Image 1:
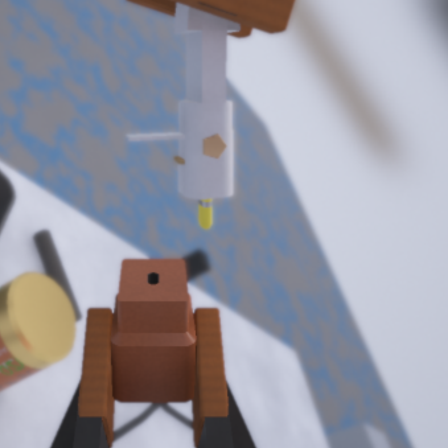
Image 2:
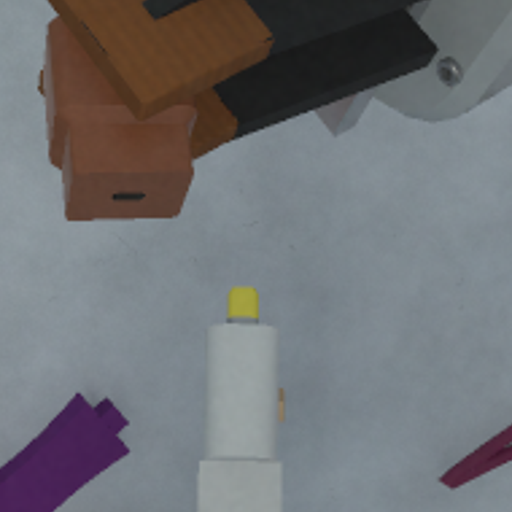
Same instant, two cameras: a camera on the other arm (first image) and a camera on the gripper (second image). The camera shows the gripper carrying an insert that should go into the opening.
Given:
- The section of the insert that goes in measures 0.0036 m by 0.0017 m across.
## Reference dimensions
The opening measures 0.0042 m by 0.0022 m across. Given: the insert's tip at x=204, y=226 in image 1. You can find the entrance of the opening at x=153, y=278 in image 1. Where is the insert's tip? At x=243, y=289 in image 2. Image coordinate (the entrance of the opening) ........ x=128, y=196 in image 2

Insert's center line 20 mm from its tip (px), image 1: x=205, y=105
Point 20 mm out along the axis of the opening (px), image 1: x=153, y=184
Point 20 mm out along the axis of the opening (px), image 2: x=144, y=344
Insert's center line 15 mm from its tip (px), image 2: x=241, y=413
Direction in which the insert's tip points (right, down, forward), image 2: [0.02, -0.91, 0.42]
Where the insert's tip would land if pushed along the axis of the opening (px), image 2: x=224, y=163
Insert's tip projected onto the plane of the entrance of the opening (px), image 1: x=201, y=312
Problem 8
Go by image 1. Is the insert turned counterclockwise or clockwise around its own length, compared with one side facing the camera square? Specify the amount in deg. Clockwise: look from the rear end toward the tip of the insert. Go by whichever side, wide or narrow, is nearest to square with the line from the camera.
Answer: Can't tell exactly from this view: probably between 2° clockwise and 27° counterclockwise. I'd look again from closer, or from another side.
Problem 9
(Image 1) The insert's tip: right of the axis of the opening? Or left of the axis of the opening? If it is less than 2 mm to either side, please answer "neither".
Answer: Right
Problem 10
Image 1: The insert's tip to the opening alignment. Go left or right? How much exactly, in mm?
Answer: Left, 9.1 mm
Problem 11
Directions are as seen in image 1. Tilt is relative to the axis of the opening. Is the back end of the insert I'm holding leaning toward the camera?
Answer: No.
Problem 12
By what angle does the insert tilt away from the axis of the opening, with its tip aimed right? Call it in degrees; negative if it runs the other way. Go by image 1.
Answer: 1
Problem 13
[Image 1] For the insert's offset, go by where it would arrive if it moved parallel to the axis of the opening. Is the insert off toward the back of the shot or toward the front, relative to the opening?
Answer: Toward the front
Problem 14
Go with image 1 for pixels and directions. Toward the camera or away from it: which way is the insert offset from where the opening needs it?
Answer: Toward
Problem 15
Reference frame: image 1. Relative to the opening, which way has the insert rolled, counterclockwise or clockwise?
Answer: Counterclockwise
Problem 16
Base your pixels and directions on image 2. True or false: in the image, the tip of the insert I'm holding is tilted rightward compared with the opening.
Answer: True
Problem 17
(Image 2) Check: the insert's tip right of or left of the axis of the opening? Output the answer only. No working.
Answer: Right
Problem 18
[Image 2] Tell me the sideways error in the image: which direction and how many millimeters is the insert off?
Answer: Right, 12.5 mm
